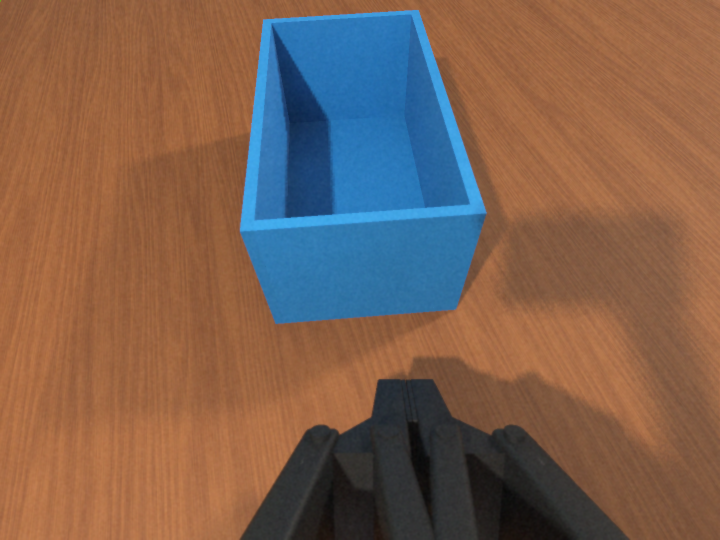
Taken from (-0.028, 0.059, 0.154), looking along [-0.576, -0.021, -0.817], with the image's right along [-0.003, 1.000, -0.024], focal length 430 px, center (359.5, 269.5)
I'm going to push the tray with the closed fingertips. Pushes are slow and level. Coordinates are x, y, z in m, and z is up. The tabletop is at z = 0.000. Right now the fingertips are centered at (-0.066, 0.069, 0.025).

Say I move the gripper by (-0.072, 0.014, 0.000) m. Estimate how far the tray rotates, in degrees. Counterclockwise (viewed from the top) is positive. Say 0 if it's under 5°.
11

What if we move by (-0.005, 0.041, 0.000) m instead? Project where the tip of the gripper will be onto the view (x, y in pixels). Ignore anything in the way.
(542, 399)
